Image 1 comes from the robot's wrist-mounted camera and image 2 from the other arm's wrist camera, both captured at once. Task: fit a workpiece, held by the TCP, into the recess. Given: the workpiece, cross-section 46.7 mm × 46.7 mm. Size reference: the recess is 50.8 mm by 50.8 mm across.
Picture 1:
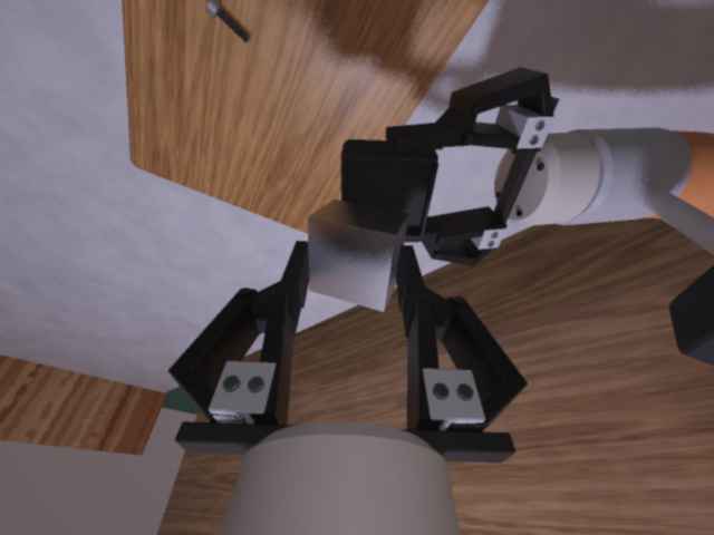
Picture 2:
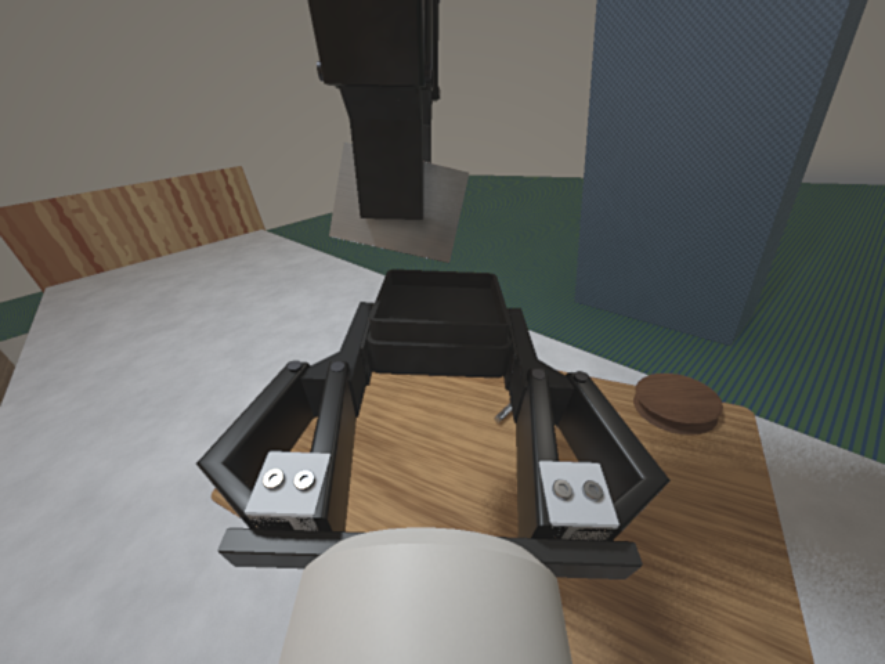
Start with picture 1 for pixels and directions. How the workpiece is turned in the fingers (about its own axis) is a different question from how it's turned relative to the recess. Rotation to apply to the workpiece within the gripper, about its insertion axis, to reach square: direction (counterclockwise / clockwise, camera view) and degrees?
counterclockwise, 2°

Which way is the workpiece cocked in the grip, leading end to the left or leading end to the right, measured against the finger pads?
right

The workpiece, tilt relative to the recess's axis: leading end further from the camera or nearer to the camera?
further

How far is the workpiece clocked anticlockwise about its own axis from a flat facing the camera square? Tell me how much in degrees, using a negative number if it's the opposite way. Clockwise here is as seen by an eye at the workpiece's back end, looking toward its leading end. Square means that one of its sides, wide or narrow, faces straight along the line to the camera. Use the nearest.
29

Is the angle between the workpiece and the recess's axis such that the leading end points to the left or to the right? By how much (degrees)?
18° right

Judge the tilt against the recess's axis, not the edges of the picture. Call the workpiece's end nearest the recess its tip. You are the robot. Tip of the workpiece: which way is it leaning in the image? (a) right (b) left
a

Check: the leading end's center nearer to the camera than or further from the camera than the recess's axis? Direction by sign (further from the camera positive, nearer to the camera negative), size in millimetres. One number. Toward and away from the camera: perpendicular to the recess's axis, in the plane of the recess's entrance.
19

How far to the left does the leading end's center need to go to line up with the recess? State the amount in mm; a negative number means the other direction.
-14

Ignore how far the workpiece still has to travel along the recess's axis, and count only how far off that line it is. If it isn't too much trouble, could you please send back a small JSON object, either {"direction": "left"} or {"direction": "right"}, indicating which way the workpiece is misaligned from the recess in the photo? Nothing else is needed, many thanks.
{"direction": "left"}

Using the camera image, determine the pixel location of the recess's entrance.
(386, 201)

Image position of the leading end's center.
(367, 241)

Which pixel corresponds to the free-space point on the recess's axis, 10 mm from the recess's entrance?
(387, 209)

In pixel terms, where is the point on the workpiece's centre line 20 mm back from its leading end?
(356, 255)

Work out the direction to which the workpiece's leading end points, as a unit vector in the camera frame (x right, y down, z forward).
[0.34, -0.47, 0.82]

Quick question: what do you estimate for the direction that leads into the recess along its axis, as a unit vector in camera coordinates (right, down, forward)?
[0.02, -0.66, 0.75]

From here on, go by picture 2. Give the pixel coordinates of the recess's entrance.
(441, 293)

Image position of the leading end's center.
(396, 251)

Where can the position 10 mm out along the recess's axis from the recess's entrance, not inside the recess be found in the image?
(442, 271)

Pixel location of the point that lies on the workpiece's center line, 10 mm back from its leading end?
(400, 228)

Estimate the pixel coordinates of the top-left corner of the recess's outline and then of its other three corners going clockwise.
(391, 270), (492, 274), (506, 323), (373, 318)

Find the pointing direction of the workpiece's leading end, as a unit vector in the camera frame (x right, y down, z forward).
[-0.22, 0.96, 0.19]

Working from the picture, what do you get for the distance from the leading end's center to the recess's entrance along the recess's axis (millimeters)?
14

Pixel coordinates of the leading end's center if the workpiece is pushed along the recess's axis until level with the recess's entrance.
(397, 281)

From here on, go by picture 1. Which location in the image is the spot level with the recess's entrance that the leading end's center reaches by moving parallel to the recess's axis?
(366, 228)
